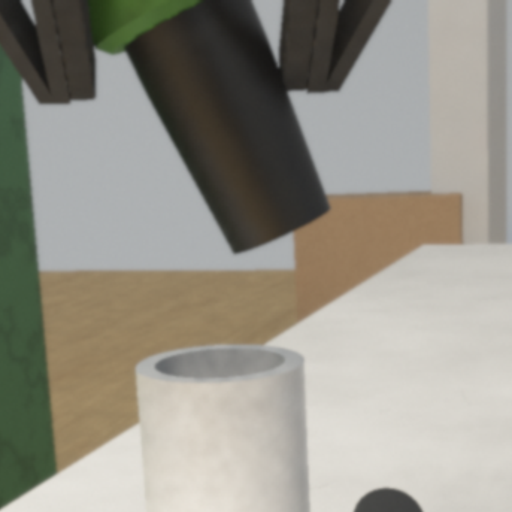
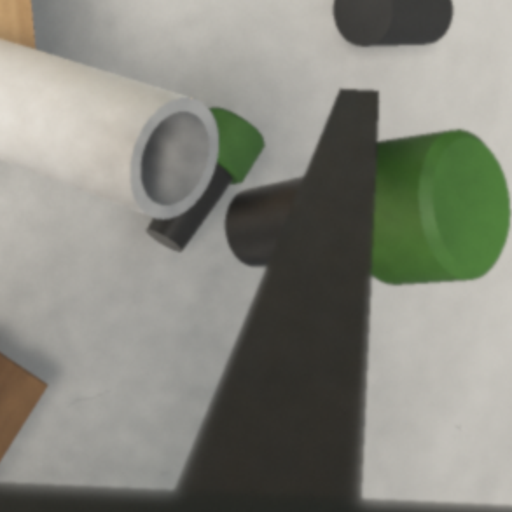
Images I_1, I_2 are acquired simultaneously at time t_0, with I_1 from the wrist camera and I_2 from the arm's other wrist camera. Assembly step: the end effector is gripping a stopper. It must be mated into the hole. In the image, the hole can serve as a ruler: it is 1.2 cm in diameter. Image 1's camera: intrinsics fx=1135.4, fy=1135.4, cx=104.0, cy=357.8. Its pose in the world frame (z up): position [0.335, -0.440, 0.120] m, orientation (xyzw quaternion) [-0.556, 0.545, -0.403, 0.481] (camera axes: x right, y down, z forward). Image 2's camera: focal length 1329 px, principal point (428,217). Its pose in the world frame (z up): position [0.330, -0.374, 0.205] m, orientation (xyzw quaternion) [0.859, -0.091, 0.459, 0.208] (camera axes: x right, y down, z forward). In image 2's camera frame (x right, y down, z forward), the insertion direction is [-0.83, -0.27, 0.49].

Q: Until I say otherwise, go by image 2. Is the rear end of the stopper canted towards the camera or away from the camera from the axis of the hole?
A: Towards

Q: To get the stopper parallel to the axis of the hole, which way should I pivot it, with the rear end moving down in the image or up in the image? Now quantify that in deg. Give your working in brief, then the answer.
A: Leading end at (253,227)
30 mm back along its center line: (453,205)
If it were straight, that would be at (461,303)
The difference has a component of 88.5 px up in the image
At about 9.19 px/mm, that's 88.5 / 9.19 = 9.6 mm
Its rear end leans asin(9.6 / 30) = 19° that way, so its leading end points down in the image
=> Down, 19°

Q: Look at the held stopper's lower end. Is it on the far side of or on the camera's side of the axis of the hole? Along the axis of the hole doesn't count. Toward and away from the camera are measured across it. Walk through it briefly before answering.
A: Image 2: leading end at (253,227), hole at (175,158)
Image 1: leading end at (281,230), hole at (219,362)
Let g be the gap along the axis, d the offset away from image 2's camera, and s the offset downward in image 2
s ≈ 4.8 mm
In image 2 it looks 11.4 mm out along the axis: 0.76 g + 0.65 d - 0.01 s = 11.4
In image 1 it looks 11.5 mm out along the axis: 0.97 g + 0.19 d - 0.12 s = 11.5
Solving: g = 11.7 mm, d = 4.0 mm
=> Far side
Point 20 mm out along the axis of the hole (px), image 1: (206,141)
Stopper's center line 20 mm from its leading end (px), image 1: (187,23)
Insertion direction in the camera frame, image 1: [0.08, 0.97, 0.21]
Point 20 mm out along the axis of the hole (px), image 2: (302,202)
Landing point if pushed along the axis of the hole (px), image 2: (182,202)
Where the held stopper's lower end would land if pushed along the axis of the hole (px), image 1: (287,356)

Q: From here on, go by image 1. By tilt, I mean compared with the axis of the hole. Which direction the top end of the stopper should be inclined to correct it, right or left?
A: It should be inclined to the right.

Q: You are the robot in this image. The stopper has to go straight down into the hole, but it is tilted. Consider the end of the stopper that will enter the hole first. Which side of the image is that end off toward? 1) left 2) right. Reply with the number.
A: 2
